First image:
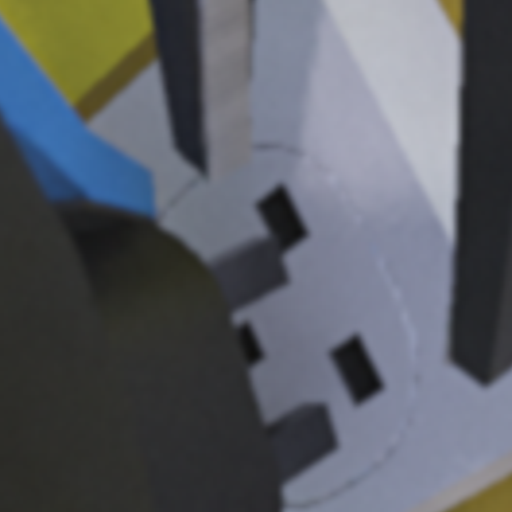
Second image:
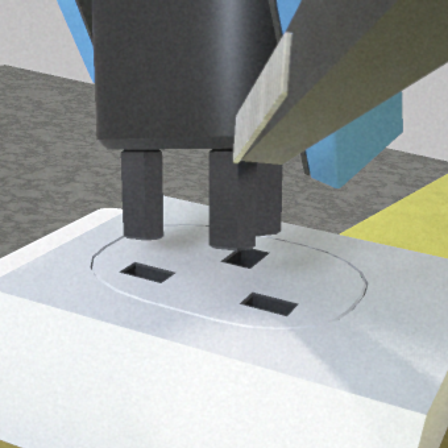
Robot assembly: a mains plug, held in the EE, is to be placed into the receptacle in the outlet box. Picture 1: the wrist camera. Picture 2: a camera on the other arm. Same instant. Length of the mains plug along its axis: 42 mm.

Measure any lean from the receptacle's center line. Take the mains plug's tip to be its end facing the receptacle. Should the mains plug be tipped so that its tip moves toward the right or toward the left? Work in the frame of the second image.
Its tip should move toward the left.
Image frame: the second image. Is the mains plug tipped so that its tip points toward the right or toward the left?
Its tip points toward the right.
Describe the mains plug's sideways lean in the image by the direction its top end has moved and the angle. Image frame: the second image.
Left, 6°
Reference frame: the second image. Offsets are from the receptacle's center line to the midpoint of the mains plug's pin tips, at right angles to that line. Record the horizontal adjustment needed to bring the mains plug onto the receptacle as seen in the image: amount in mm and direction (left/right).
1.0 mm right
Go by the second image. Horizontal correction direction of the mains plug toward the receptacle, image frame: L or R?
R
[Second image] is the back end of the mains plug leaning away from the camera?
yes
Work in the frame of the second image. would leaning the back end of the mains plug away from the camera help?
no
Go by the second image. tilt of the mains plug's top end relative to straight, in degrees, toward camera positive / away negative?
-13°
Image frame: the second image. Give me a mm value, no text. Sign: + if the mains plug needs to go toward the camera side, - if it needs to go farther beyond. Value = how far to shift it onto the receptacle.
1.2
